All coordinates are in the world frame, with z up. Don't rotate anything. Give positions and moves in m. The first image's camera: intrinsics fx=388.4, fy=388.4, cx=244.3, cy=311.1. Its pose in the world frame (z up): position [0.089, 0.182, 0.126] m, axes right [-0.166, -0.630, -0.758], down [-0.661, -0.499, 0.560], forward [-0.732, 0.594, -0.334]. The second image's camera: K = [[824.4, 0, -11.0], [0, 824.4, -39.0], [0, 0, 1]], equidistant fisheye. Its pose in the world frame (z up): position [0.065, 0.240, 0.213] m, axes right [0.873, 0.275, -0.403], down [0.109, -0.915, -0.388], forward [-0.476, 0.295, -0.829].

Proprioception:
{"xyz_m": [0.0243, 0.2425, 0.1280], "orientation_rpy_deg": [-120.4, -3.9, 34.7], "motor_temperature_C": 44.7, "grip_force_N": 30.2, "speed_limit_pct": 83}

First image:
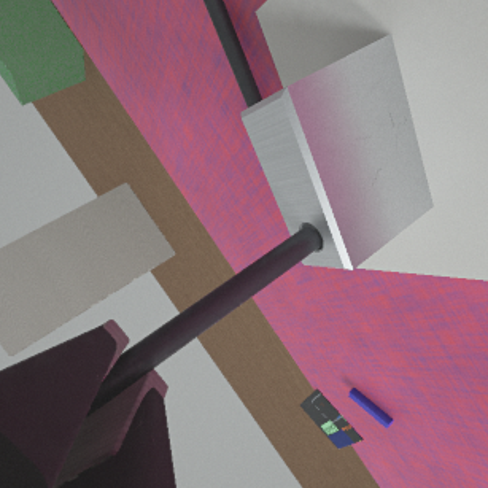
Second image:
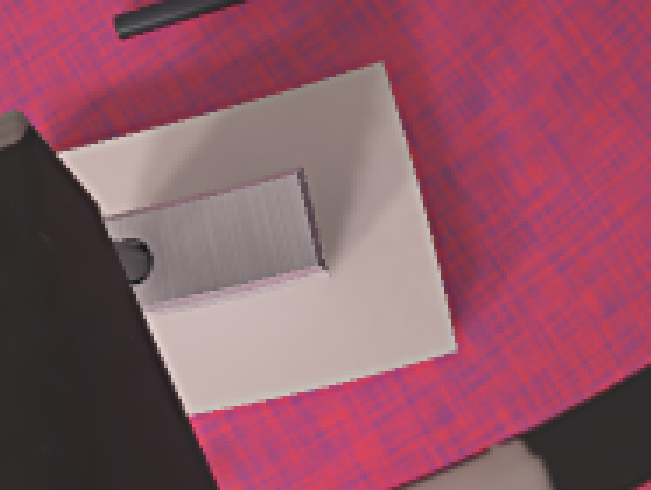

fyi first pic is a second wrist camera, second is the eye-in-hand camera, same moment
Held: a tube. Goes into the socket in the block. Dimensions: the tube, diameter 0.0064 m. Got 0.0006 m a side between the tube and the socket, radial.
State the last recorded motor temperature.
44.7 C

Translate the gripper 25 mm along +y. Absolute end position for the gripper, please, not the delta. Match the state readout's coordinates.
[0.0243, 0.2675, 0.1280]
